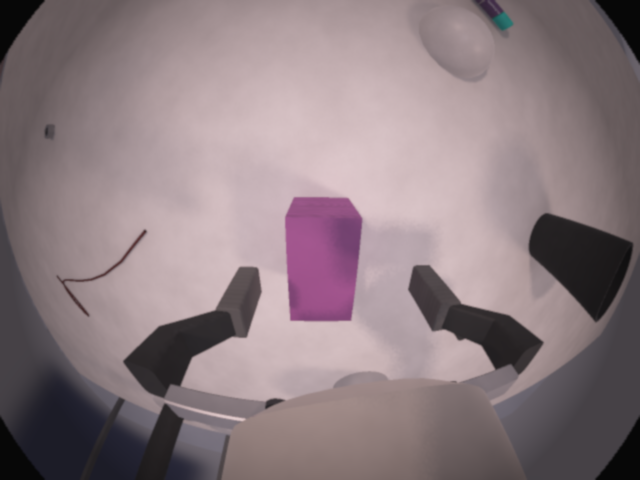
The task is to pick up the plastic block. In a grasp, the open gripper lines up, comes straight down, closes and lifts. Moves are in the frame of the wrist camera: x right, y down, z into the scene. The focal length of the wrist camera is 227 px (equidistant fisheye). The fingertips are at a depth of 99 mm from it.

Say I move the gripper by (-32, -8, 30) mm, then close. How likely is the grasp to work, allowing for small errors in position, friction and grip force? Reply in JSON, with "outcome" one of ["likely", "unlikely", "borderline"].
{"outcome": "unlikely"}

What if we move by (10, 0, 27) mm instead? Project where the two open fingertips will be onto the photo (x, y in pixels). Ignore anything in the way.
(289, 272) and (407, 270)

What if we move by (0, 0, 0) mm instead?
(260, 280) and (409, 278)

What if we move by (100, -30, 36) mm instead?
(433, 221) and (503, 224)
